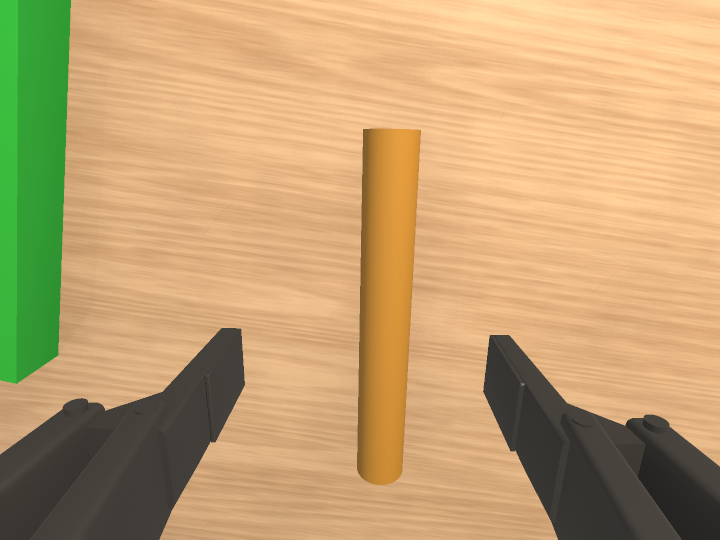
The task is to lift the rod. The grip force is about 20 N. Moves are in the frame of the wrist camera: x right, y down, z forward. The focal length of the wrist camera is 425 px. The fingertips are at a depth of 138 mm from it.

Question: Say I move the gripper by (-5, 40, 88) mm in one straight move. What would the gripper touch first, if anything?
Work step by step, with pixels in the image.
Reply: Path of the gripper's tip: (364, 360) to (352, 401)
Height above the table: 99 mm to 26 mm
Nothing is in the way.
Answer: Nothing

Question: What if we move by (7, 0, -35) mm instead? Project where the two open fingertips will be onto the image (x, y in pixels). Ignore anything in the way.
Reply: (231, 386) and (557, 395)

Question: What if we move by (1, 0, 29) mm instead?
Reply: (265, 342) and (466, 347)
